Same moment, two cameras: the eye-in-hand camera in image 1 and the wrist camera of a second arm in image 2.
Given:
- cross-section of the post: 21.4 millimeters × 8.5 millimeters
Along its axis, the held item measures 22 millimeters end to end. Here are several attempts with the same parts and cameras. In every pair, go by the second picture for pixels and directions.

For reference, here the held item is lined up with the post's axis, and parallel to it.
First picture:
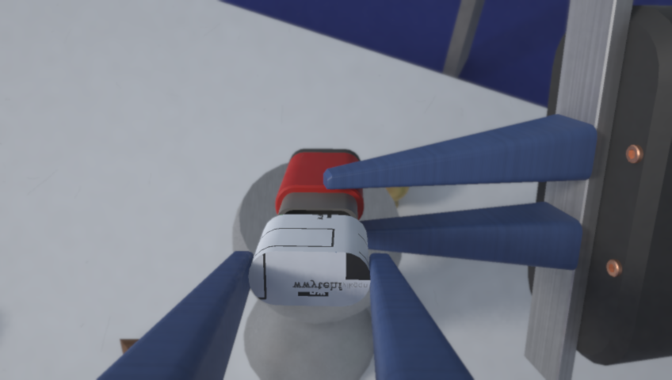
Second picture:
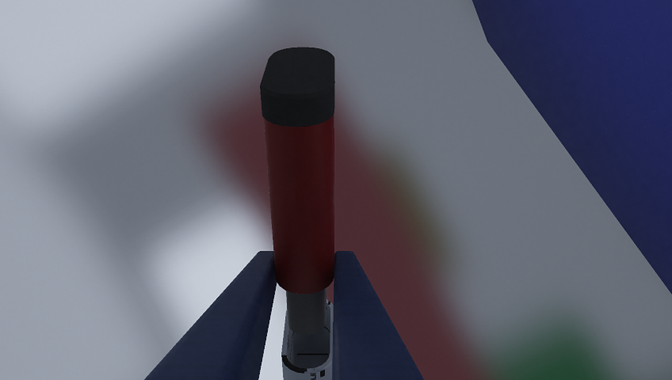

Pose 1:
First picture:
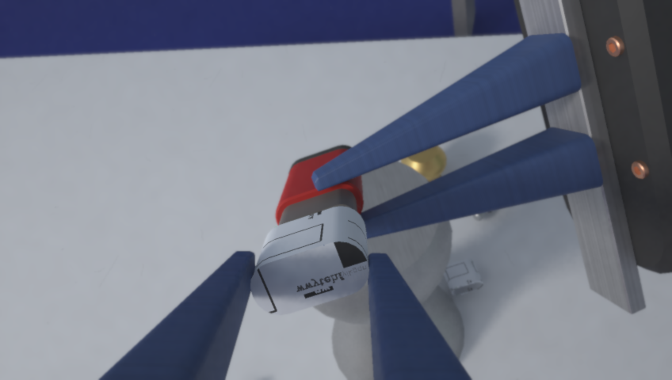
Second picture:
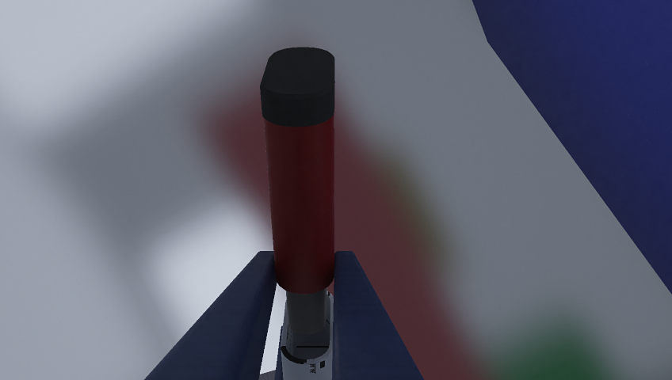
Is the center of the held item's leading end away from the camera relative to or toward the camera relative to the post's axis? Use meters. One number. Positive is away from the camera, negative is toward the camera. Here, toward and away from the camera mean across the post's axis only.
0.000
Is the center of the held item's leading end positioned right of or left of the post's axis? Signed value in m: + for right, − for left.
0.000
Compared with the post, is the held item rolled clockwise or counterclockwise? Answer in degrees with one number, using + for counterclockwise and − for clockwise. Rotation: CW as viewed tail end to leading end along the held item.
0
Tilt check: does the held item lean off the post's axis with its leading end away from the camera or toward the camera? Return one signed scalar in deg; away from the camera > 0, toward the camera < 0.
0
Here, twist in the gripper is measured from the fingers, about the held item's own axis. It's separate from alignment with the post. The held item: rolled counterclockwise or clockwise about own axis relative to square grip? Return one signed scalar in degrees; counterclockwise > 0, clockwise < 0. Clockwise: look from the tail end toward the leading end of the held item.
20

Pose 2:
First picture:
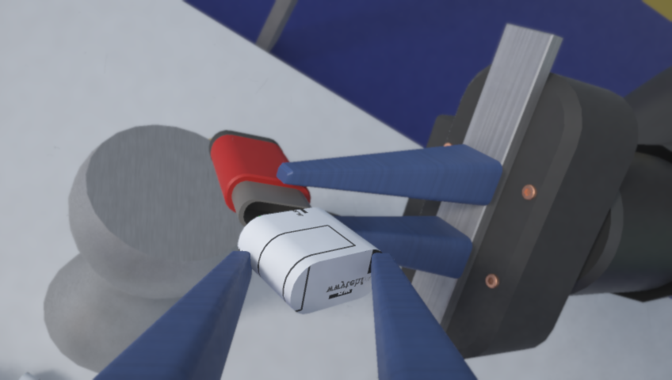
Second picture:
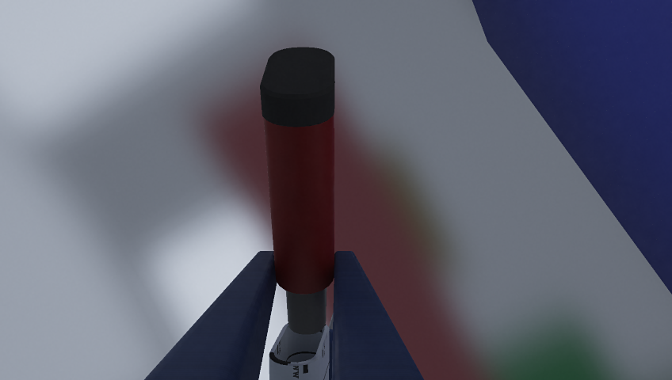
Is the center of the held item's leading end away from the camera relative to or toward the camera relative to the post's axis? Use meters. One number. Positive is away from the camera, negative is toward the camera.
0.003
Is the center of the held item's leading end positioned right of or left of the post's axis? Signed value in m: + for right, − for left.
-0.002
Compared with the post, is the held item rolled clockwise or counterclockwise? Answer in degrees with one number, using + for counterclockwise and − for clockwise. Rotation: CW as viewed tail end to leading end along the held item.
7
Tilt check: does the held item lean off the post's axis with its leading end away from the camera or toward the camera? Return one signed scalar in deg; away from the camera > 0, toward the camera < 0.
21
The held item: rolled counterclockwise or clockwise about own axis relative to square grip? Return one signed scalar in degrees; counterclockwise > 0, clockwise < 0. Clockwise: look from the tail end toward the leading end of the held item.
-12

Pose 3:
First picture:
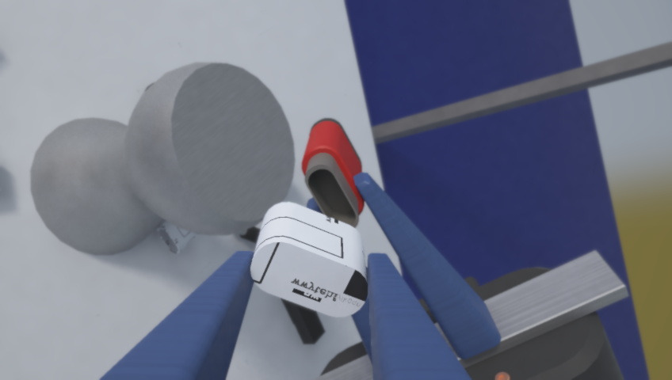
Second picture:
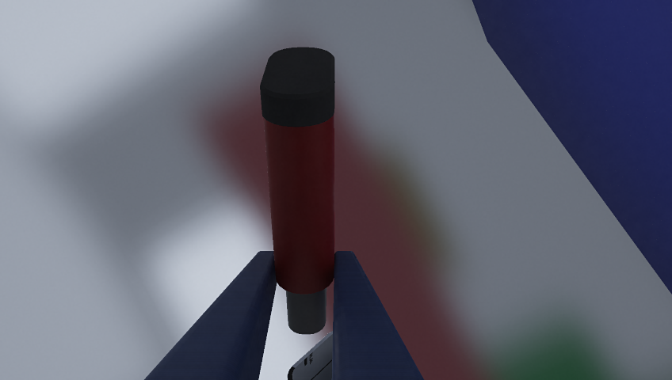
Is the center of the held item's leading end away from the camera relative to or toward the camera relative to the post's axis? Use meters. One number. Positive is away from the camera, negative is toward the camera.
-0.001
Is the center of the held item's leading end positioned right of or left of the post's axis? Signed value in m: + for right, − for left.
0.005
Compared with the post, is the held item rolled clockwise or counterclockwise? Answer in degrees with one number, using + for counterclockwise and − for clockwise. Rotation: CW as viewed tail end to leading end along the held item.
37
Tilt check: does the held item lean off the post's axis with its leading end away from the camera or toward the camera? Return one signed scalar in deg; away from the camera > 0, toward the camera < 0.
3
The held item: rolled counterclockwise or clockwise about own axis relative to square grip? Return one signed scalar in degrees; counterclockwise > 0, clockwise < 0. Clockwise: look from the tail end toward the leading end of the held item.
-23

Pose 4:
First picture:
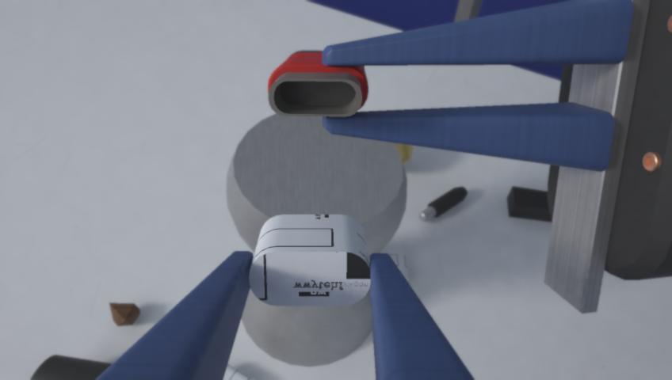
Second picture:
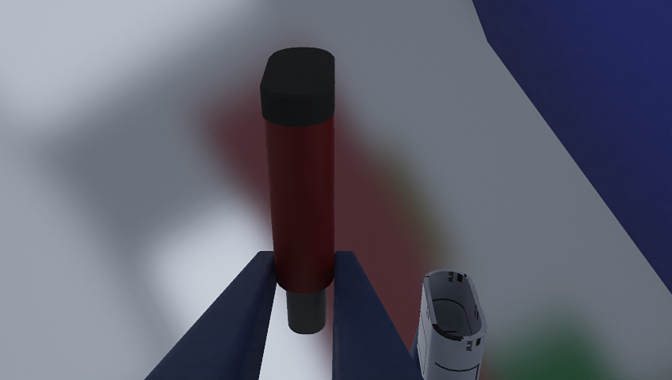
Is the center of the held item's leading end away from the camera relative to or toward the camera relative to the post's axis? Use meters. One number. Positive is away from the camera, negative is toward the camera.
0.004
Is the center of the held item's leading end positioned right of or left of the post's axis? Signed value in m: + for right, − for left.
0.034
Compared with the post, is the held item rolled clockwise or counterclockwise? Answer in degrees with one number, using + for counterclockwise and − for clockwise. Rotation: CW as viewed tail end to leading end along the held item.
0
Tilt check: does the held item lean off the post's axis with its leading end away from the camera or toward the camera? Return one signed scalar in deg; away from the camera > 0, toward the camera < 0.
2
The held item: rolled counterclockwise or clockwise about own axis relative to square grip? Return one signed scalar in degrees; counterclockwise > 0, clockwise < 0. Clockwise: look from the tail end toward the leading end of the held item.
0
